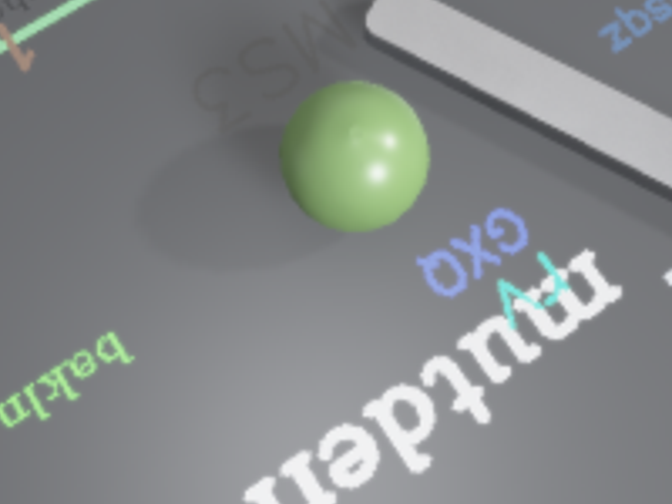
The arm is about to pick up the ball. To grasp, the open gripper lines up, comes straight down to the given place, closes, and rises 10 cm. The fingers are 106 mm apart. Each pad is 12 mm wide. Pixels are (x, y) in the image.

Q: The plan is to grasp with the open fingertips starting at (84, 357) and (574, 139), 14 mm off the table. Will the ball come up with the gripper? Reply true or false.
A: false
